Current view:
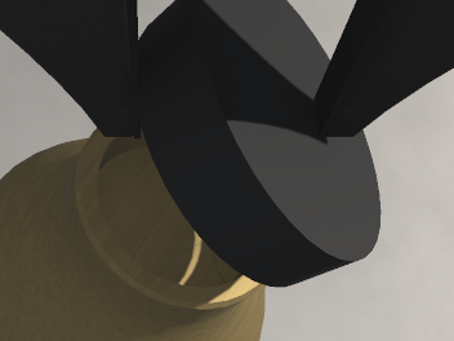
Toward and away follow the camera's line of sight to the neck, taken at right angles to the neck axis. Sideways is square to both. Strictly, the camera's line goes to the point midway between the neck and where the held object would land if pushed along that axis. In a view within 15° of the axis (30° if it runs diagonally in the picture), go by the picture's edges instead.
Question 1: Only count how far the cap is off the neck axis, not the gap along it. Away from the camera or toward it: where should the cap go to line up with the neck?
Toward it
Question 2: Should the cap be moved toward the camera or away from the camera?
toward the camera
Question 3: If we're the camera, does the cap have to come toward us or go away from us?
toward us
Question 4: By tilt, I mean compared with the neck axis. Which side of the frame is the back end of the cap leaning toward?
Right
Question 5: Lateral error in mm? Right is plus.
1.6 mm
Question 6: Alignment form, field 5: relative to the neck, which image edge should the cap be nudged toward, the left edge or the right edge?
Left edge
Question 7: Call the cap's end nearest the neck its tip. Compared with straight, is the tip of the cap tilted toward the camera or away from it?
The tip is tilted 17.7° toward the camera.
